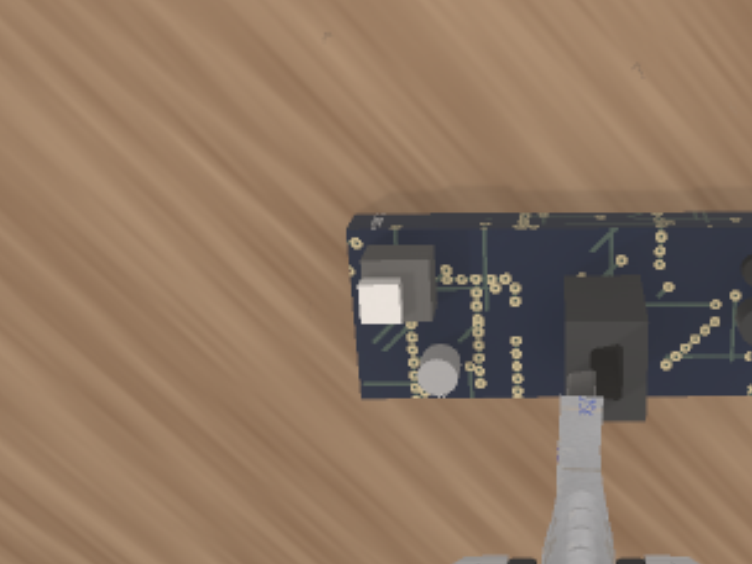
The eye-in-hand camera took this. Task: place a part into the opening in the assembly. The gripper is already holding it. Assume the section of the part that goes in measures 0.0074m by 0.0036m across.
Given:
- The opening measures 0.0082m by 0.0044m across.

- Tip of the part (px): x=580, y=395
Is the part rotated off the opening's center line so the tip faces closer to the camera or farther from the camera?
Farther
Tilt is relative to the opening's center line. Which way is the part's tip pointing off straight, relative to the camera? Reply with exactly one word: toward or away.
away
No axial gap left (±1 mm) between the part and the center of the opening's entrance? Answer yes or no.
Yes
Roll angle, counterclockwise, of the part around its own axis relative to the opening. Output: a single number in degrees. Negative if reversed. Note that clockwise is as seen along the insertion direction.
-3.1
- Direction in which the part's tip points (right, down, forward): [0.00, -0.27, 0.96]
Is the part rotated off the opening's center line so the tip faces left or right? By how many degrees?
Right, 0.7°
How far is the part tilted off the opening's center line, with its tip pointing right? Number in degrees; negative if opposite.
+0.7
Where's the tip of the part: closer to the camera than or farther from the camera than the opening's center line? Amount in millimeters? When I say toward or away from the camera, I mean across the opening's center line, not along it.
Farther, 3 mm
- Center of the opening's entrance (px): x=606, y=372
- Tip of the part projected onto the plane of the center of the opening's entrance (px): x=580, y=393
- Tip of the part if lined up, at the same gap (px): x=606, y=374
